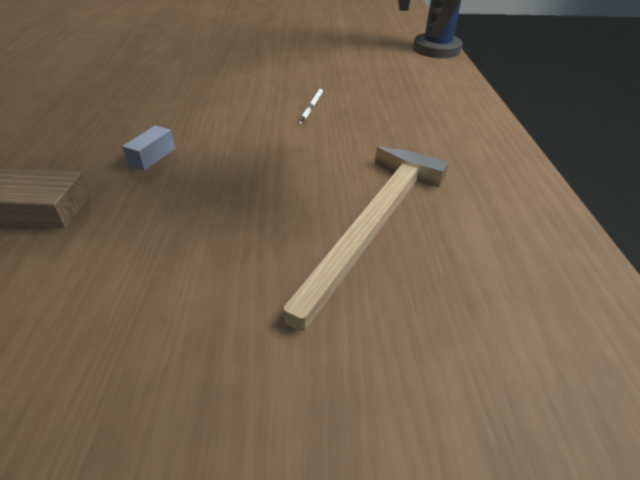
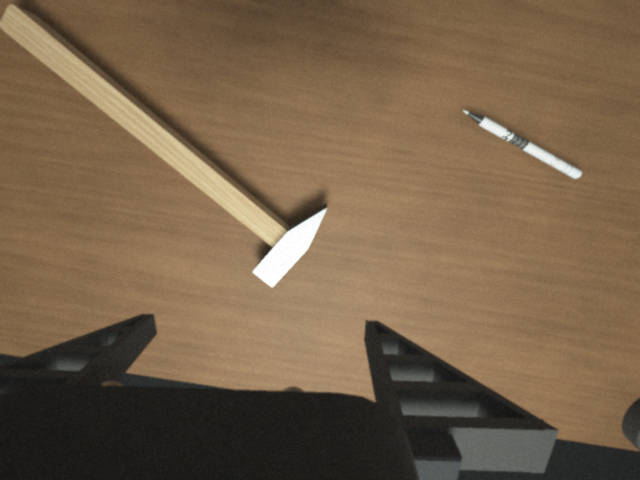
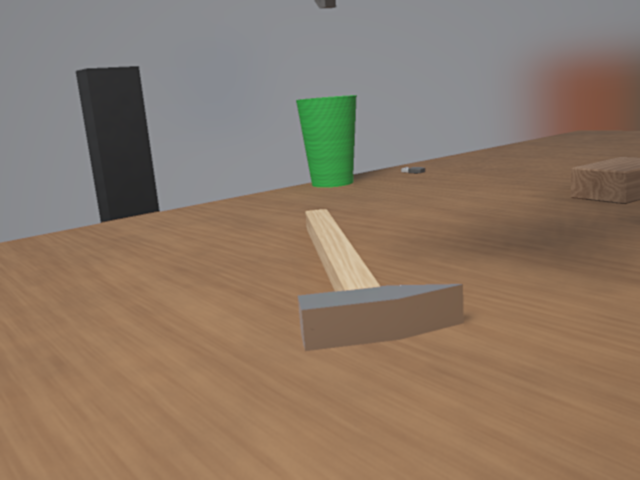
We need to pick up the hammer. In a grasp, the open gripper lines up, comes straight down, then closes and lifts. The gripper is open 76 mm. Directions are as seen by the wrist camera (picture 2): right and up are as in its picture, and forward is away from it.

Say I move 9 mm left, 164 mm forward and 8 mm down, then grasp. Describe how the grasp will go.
A finger catches its edge, and pushes it aside.

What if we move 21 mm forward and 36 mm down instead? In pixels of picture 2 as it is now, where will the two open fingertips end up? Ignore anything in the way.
(182, 393) and (357, 398)

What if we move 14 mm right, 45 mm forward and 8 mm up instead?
(230, 283) and (378, 287)

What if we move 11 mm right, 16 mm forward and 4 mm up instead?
(203, 302) and (386, 308)

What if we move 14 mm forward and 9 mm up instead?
(174, 292) and (359, 297)

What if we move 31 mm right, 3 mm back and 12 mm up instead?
(239, 293) and (455, 299)

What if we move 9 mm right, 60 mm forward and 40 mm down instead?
(229, 364) and (364, 368)

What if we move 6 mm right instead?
(172, 324) and (381, 330)
